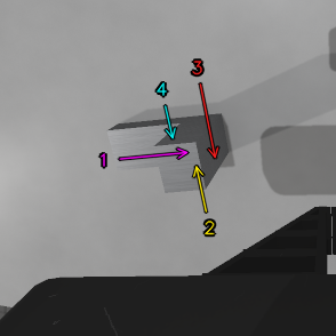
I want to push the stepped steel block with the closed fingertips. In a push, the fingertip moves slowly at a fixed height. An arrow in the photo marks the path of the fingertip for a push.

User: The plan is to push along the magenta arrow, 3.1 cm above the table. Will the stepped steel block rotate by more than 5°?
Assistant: No
